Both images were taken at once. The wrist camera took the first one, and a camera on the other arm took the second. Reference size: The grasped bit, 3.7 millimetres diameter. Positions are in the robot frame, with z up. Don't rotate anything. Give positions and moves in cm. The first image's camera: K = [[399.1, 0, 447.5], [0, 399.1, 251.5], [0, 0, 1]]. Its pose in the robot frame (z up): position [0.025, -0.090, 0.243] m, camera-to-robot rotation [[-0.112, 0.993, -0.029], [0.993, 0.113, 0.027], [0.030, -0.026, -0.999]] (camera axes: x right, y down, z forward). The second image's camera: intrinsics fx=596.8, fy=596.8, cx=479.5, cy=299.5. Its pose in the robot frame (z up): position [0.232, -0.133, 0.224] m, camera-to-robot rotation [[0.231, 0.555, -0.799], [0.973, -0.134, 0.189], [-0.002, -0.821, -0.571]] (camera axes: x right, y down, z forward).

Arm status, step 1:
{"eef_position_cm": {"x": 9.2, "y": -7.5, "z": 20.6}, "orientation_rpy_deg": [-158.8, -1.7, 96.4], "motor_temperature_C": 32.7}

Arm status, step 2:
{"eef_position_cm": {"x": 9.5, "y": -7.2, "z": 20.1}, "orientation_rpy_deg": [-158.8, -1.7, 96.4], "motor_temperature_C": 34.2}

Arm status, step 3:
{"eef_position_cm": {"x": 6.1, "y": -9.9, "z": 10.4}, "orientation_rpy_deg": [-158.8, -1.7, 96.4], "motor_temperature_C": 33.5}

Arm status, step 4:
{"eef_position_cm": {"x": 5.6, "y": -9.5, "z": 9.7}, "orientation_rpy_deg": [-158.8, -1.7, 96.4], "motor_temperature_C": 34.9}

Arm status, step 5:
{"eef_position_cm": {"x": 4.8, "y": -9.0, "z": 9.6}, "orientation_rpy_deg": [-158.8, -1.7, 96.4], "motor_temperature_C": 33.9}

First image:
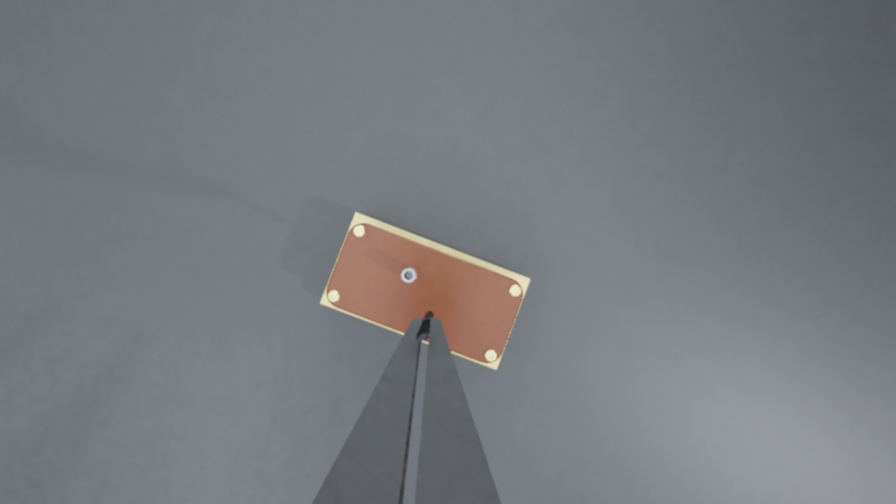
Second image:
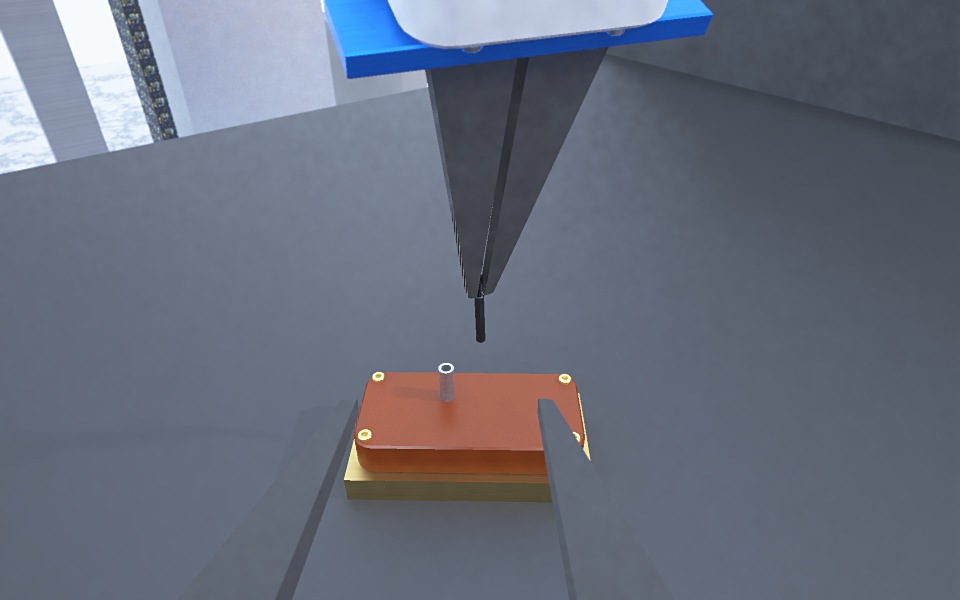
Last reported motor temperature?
33.9 C
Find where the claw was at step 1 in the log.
{"x": 9.2, "y": -7.5, "z": 20.6}
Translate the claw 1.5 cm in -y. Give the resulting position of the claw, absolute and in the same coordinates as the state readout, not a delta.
{"x": 4.8, "y": -10.5, "z": 9.6}
